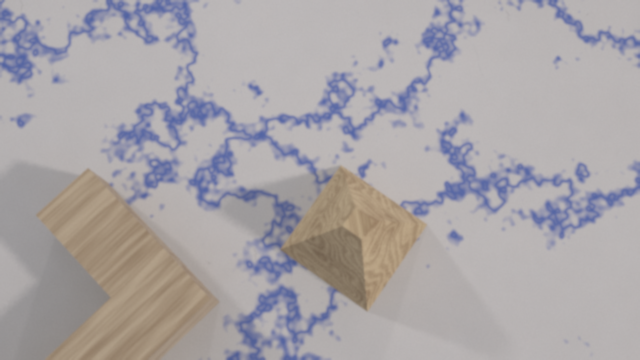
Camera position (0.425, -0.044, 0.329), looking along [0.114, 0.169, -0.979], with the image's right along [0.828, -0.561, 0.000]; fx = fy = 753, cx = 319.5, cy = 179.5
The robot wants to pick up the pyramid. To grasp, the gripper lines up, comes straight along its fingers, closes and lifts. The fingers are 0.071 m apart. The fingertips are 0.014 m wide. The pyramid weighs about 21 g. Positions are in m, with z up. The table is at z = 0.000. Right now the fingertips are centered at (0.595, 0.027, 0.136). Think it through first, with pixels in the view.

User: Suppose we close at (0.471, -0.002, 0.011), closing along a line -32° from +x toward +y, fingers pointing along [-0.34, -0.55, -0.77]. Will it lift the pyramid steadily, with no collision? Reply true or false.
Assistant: Open fingertips: (271, 196) and (436, 190)
Their height above the table: 0.011 m
Way in: clear.
The fingers overlap it by 0.009 m from their tips.
They meet a corner or a slope.
That's too steep for friction to hold.
Answer: false
